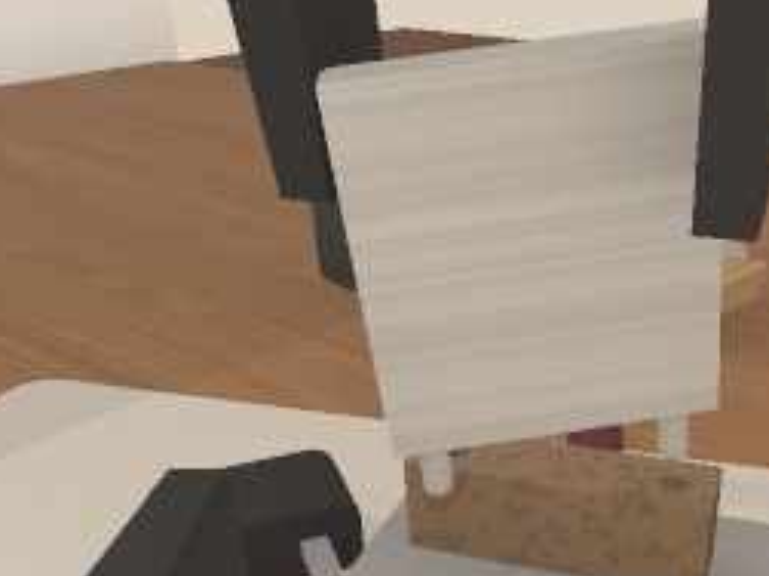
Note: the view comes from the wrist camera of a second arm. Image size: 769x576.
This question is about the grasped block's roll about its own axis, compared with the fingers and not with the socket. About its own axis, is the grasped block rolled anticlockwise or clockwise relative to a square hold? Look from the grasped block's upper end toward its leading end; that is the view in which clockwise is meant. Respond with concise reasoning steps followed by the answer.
Across its leading end, its midline runs from (426, 491) to (687, 451)
Square in the fingers, that would run from (436, 458) to (690, 485)
So it's rolled about 25° anticlockwise
Final answer: anticlockwise
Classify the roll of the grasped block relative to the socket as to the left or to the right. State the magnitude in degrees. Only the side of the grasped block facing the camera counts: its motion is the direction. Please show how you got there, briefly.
Across its leading end, its midline runs from (426, 491) to (687, 451)
Matched to the socket, that would run from (435, 459) to (690, 484)
So it's rolled about 24° to the right
Final answer: 24° right
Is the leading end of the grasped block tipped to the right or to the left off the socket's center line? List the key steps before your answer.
Leading end at (557, 471)
50 mm back along its center line: (530, 185)
If it were straight, that would be at (562, 177)
The difference has a component of 31.0 px to the left
At about 6.97 px/mm, that's 31.0 / 6.97 = 4.4 mm
Its upper end leans asin(4.4 / 50) = 5° that way, so its leading end points to the right
Final answer: right
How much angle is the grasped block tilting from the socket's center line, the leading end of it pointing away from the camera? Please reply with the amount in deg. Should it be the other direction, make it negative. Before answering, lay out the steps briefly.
If it were straight, the grasped block would be seen about 58° from end-on
It's seen about 55° from end-on
Its upper end leans 58 - 55 = 3° nearer to the camera, so its leading end points further from the camera
Final answer: 3
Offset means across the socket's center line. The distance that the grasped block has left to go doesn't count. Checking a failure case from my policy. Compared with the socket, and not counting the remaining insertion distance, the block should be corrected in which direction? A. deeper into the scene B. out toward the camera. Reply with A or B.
A
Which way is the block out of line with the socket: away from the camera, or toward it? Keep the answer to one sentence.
It is out of line toward the camera.
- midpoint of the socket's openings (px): (561, 464)
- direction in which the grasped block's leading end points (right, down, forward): [0.10, 0.82, 0.56]
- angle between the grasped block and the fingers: 5°
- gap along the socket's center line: 2.4 mm
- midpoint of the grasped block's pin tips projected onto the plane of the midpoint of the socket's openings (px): (557, 482)
